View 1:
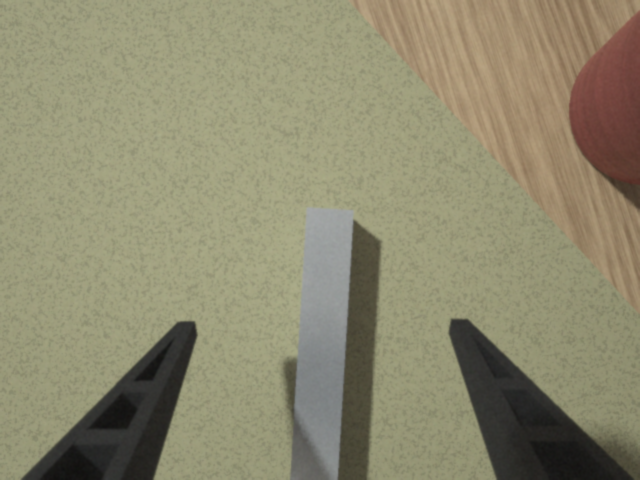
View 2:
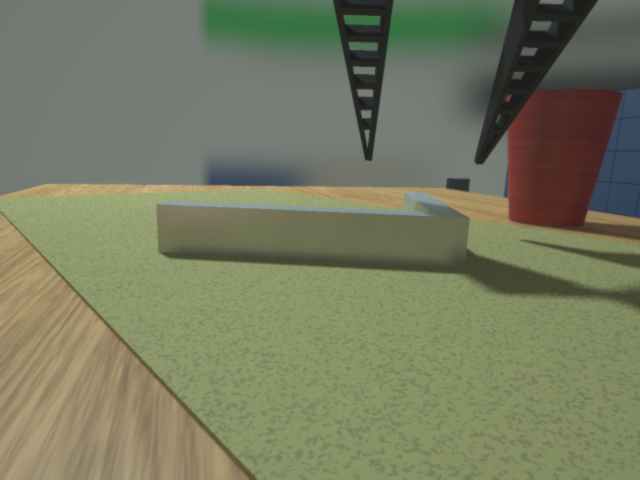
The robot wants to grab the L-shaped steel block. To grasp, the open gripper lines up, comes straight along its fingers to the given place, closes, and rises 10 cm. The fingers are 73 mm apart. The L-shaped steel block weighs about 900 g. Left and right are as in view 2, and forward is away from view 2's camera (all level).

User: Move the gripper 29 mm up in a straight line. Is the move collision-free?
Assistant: Yes
